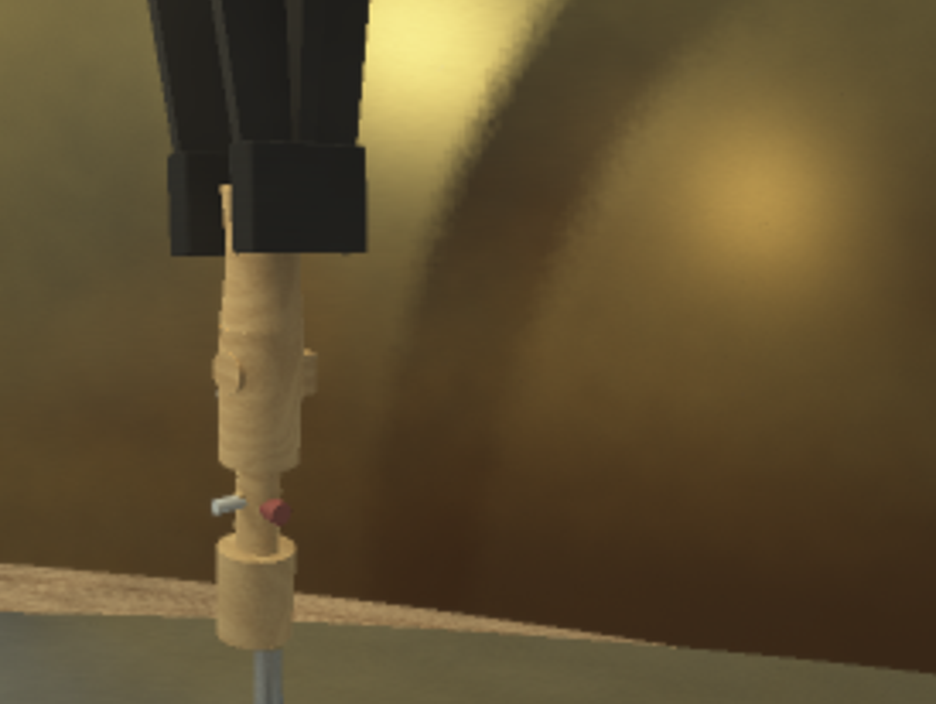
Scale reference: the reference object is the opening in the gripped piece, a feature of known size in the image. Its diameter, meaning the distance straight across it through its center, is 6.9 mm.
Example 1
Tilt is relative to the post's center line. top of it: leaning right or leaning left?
right
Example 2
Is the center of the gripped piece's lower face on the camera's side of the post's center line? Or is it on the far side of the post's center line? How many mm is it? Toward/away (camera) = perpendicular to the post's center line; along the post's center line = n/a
Hard to tell from this view: probably between 6.0 mm to the camera's side and 6.0 mm to the far side. A closer look or another angle would help.
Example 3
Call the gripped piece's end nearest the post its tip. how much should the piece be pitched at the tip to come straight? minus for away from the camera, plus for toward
+12°
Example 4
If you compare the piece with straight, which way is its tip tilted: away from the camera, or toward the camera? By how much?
Away from the camera, 12 degrees
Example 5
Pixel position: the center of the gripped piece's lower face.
(254, 633)
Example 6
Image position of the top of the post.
(268, 647)
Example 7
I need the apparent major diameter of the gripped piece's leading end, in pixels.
75
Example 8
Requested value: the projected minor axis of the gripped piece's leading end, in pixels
35
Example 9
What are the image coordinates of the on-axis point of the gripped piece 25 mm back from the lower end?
(256, 530)
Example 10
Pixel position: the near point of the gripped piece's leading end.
(253, 651)
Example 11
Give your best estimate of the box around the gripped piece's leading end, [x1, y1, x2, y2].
[216, 615, 291, 651]
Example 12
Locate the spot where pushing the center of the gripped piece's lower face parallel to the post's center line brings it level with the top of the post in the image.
(254, 646)
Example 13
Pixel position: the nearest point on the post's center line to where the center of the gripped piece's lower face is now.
(267, 633)
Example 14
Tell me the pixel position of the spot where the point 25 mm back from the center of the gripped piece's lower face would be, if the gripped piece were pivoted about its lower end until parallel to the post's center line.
(252, 522)
